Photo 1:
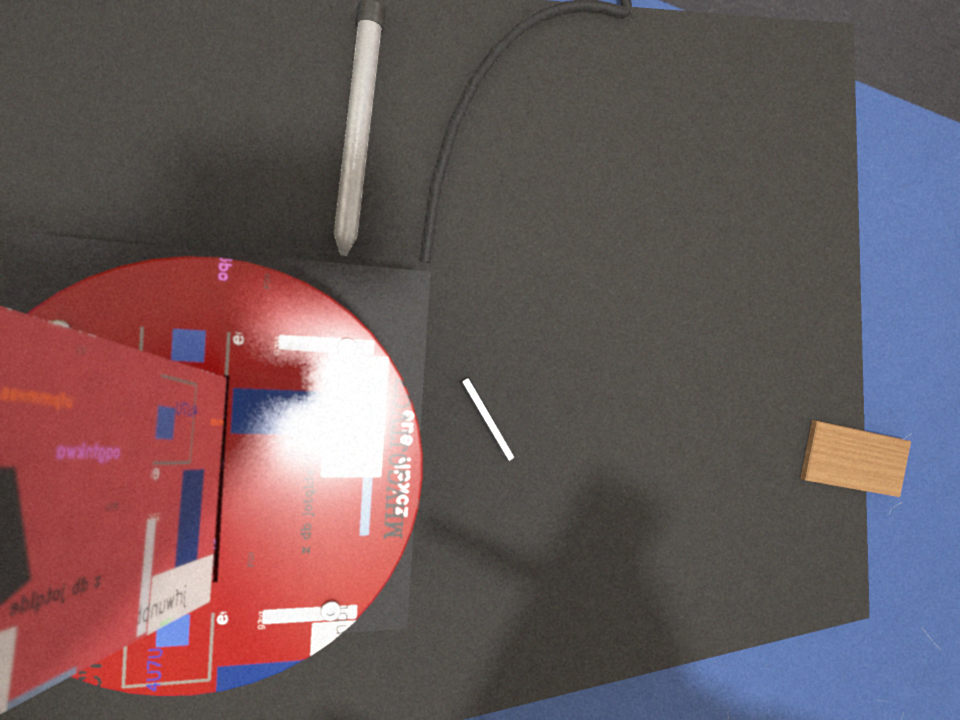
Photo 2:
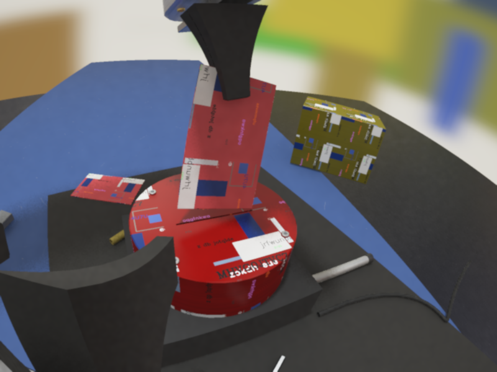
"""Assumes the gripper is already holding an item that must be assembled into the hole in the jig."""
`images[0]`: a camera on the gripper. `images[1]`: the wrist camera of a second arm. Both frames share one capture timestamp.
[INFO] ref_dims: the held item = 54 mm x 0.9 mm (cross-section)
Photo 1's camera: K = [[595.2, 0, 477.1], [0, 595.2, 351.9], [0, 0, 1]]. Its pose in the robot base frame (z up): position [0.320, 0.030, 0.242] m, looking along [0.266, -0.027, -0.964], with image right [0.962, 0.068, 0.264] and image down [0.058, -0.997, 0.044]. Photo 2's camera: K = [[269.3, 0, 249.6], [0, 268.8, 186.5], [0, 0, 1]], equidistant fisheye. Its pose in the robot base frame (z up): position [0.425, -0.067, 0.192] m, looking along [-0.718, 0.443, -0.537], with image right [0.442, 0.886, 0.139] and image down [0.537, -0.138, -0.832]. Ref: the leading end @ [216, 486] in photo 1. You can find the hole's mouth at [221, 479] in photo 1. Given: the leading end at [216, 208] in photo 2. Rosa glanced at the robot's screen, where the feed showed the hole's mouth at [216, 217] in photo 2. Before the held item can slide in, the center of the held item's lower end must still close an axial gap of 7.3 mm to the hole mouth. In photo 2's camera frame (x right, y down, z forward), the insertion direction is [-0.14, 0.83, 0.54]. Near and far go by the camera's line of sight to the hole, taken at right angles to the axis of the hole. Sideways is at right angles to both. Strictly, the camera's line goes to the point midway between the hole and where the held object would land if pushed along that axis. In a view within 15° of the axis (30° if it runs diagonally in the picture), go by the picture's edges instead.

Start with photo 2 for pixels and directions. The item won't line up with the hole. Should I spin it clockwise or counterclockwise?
Spin it 2° clockwise.
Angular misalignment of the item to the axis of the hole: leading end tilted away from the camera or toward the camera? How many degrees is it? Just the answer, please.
19° toward
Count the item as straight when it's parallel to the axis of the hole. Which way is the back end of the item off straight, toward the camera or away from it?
Away from the camera, by 19°.
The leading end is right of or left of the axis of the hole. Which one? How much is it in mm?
0.1 mm right
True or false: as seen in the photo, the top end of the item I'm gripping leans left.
False
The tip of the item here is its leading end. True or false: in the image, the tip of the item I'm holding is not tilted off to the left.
False
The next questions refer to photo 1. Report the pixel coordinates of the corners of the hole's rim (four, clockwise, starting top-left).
[224, 378], [229, 378], [218, 578], [212, 578]
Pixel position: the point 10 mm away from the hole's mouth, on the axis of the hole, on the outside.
[214, 489]
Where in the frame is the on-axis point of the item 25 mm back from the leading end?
[164, 491]
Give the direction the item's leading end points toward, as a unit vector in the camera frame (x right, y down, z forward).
[0.00, 0.17, 0.98]
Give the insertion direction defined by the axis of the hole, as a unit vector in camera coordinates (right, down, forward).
[-0.26, -0.04, 0.96]
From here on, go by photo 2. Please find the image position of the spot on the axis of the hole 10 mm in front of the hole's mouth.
[217, 205]
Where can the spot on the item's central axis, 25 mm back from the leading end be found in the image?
[223, 171]
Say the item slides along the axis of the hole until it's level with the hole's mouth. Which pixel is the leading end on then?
[216, 217]
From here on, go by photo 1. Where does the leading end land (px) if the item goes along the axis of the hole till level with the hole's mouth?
[221, 478]
